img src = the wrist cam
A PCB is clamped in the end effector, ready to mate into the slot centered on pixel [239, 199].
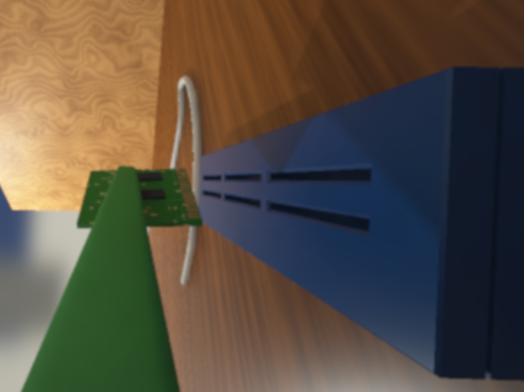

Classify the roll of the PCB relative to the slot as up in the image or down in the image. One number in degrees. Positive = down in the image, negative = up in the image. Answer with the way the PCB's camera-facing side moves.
+26

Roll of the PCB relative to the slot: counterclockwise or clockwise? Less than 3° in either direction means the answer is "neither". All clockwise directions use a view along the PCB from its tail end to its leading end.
clockwise

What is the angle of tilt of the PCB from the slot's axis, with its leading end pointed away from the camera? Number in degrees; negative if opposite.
0

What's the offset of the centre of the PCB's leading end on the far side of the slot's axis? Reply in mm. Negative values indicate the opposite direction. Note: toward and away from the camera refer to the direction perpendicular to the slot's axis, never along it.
+4.7

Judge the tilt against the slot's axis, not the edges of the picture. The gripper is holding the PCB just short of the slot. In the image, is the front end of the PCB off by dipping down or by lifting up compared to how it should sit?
up

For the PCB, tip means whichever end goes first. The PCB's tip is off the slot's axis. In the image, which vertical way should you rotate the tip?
Down
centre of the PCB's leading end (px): [193, 193]
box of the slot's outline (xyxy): [224, 194, 259, 207]
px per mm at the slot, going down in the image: 3.0
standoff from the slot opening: 14.6 mm
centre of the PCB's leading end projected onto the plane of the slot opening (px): [235, 194]
